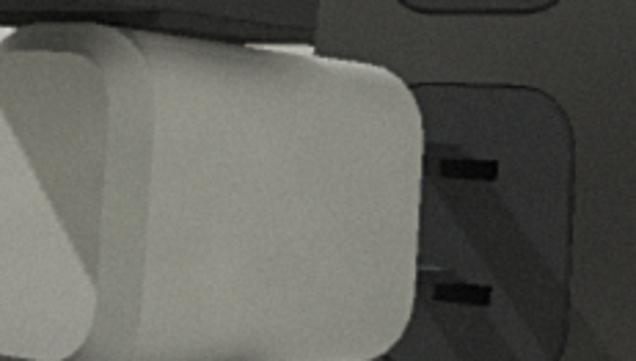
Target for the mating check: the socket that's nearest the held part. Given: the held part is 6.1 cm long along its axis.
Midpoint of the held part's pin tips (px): (433, 211)
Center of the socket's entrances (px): (465, 231)
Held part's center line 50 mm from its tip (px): (123, 205)
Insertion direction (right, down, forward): [0.61, 0.11, 0.78]
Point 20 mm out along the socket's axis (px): (354, 231)
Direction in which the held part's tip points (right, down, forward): [0.59, 0.11, 0.80]
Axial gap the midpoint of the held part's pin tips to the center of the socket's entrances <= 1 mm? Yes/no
Yes
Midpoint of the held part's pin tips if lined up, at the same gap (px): (463, 231)
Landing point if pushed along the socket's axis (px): (435, 211)
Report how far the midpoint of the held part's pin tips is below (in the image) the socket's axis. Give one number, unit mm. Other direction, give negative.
-2.0
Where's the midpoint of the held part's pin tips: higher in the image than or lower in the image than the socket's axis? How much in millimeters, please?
Higher, 2.0 mm
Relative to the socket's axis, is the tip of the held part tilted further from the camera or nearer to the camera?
Further
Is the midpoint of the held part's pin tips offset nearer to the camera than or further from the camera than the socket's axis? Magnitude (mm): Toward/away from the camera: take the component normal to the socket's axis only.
Further, 3.6 mm
